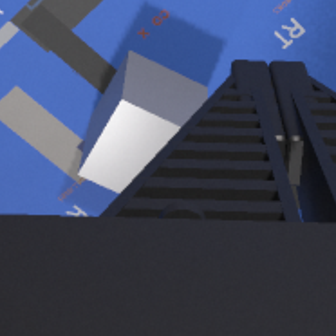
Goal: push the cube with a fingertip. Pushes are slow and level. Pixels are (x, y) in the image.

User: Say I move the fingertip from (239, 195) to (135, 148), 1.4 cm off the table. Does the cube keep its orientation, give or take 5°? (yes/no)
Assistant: no
